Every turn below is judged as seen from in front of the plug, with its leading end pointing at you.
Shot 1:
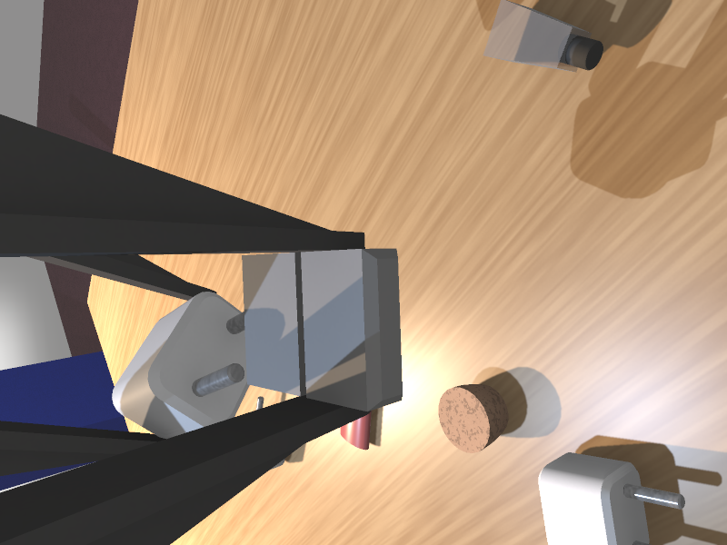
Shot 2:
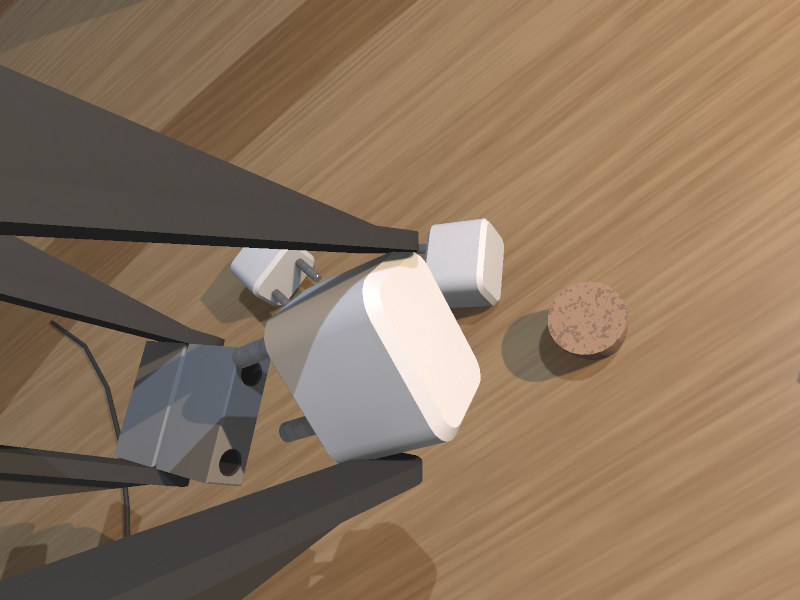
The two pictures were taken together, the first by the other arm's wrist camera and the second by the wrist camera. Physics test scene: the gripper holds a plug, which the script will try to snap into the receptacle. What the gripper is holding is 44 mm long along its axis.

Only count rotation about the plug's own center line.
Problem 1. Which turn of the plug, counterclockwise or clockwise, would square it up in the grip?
counterclockwise
